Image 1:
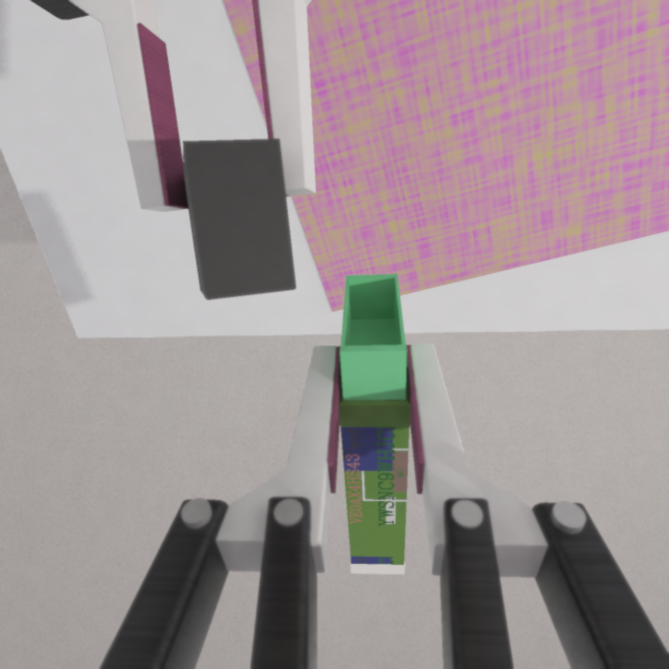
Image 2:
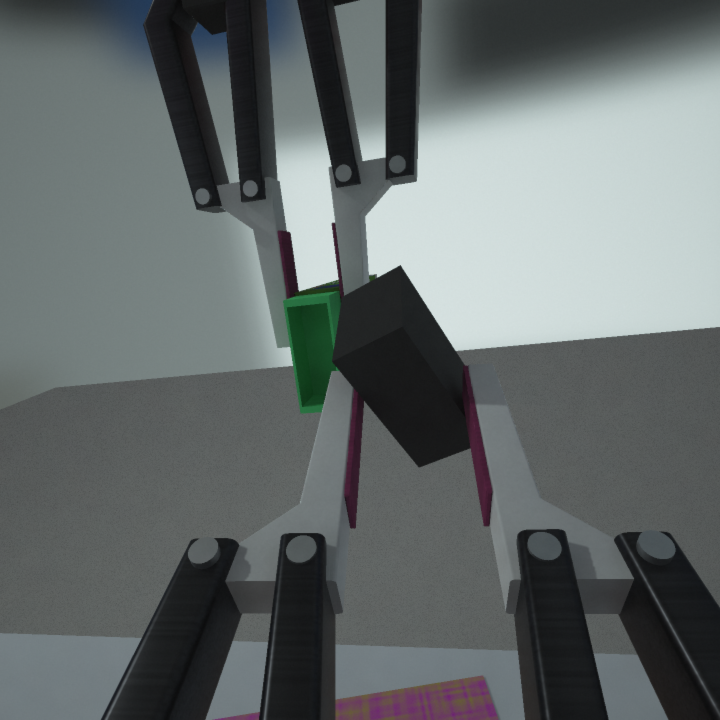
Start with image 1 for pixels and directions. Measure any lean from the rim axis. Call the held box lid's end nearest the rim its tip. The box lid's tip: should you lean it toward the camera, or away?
away

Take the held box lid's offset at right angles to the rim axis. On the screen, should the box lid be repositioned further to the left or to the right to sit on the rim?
It should be repositioned further to the right.
